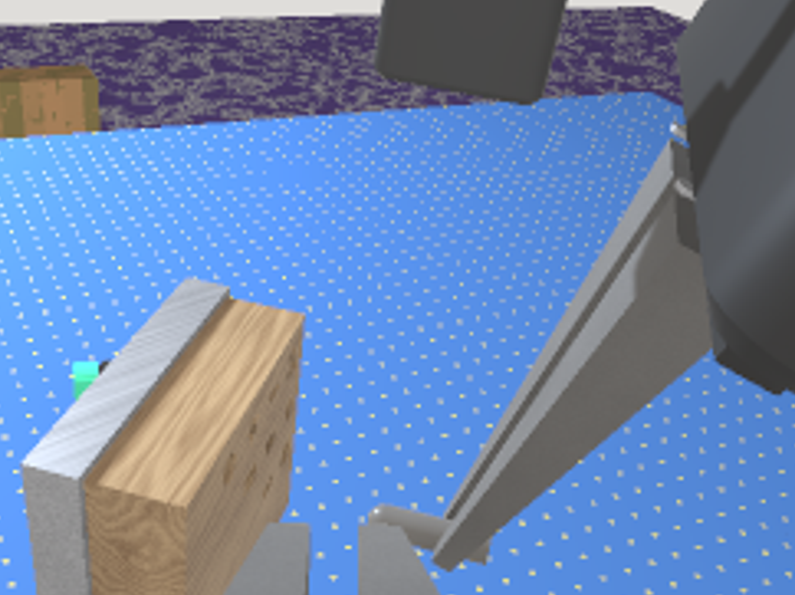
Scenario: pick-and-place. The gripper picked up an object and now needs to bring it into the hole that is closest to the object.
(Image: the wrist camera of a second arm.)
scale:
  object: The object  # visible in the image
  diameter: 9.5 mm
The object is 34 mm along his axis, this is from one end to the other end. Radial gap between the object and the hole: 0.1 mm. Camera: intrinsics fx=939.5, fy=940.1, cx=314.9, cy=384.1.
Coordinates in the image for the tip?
[367, 516]
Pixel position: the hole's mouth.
[229, 469]
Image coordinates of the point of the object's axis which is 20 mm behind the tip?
[438, 535]
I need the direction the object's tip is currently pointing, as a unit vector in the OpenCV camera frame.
[-0.96, -0.22, 0.19]
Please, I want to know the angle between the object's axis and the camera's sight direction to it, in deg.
84.3
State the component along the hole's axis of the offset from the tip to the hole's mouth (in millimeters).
42.2
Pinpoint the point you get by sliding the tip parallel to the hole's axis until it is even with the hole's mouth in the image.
[225, 480]
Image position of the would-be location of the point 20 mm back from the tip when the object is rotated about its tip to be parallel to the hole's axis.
[438, 535]
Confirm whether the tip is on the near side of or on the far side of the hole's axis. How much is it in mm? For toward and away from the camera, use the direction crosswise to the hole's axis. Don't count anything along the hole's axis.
Unclear from this view: probably between 7.0 mm to the near side and 9.0 mm to the far side. I'd look again from closer, or from another side.
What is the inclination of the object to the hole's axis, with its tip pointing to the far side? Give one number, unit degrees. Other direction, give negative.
0.0
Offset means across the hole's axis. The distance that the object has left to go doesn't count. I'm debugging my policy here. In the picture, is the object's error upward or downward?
Downward
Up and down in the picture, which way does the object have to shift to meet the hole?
Up
